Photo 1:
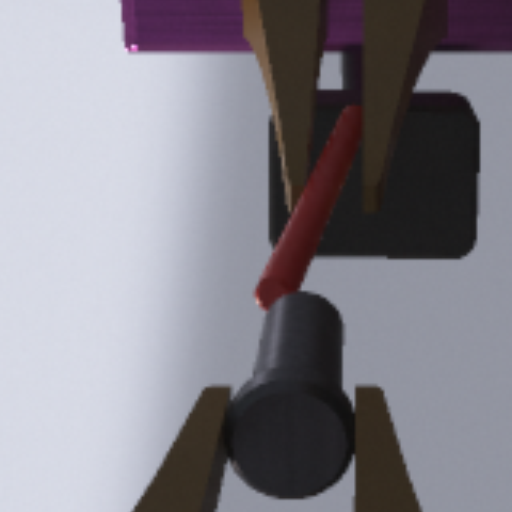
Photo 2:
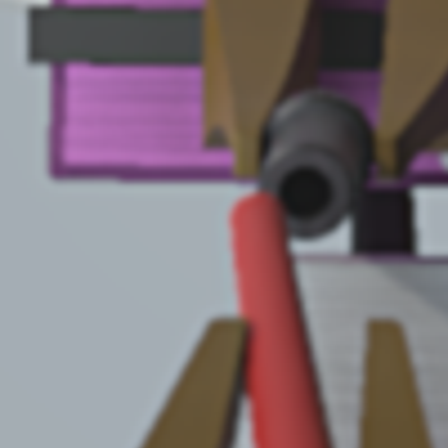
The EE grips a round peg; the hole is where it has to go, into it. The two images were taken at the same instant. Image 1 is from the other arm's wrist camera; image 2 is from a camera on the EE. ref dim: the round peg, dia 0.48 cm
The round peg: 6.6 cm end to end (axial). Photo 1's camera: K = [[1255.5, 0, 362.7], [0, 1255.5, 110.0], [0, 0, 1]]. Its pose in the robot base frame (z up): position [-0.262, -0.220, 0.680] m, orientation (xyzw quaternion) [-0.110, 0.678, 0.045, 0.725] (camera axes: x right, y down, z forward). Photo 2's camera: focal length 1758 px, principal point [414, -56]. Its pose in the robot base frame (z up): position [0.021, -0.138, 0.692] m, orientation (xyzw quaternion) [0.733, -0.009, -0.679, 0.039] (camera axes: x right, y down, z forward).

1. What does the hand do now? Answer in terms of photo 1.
Swing the round peg's rear end 7° left and 6° farther from the camera, pivoting on its tip. Shift the round peg 4 mm right. Then push it straight in.
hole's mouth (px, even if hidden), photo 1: [303, 328]
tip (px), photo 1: [274, 297]
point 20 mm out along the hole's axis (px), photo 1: [310, 265]
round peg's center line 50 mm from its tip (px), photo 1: [340, 150]
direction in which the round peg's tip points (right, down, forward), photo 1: [-0.13, 0.31, -0.94]
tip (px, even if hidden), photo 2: [256, 217]
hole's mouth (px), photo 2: [305, 193]
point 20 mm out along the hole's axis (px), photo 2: [289, 241]
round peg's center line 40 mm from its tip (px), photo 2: [286, 401]
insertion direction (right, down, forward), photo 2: [0.00, -0.04, 1.00]
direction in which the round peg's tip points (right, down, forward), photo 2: [-0.13, -0.13, 0.98]
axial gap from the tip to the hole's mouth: 7 mm
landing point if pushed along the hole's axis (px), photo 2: [263, 201]
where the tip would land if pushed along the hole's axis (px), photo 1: [269, 321]
